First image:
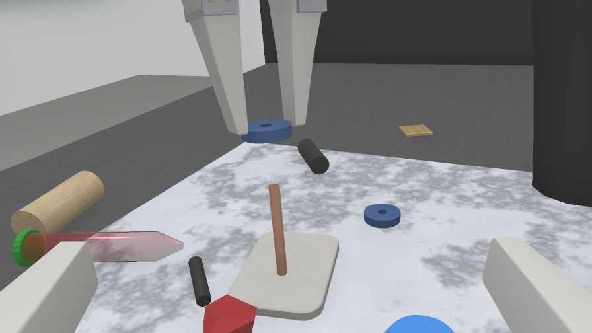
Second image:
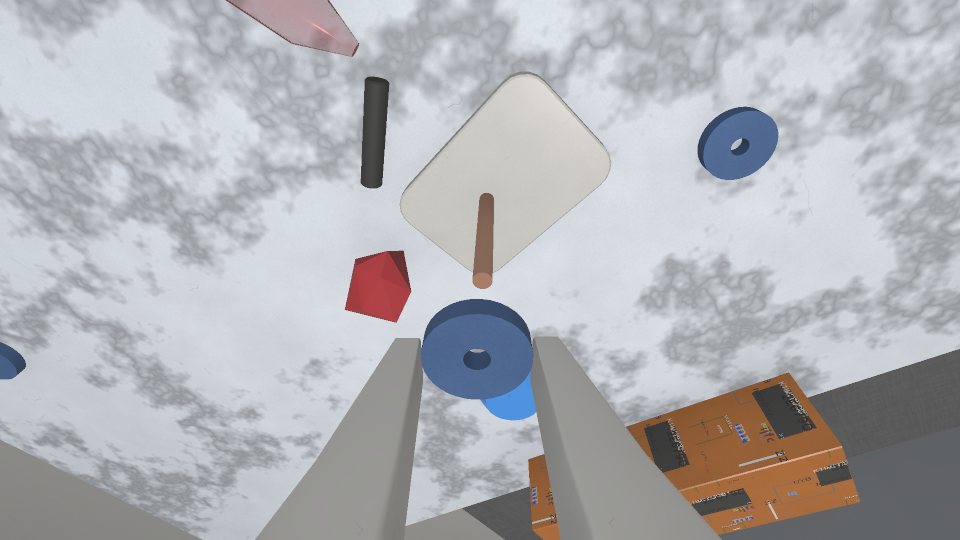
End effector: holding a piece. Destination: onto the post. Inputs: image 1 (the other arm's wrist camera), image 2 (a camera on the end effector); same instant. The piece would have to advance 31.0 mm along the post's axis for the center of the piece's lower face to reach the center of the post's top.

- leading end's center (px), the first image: [267, 136]
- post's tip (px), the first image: [274, 186]
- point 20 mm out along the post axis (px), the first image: [271, 155]
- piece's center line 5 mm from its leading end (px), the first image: [266, 128]
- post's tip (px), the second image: [482, 280]
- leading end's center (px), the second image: [477, 342]
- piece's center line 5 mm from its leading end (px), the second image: [477, 354]
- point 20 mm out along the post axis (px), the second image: [480, 320]
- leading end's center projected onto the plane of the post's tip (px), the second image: [481, 276]
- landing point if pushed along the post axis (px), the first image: [272, 185]

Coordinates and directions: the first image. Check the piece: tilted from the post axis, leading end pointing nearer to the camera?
yes

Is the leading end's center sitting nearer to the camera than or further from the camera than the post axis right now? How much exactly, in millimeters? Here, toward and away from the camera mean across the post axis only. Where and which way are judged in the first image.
further, 1.4 mm

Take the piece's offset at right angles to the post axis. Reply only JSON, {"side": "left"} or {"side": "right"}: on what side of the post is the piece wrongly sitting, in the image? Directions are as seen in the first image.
{"side": "left"}

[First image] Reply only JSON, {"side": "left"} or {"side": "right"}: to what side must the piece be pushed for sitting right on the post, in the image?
{"side": "right"}
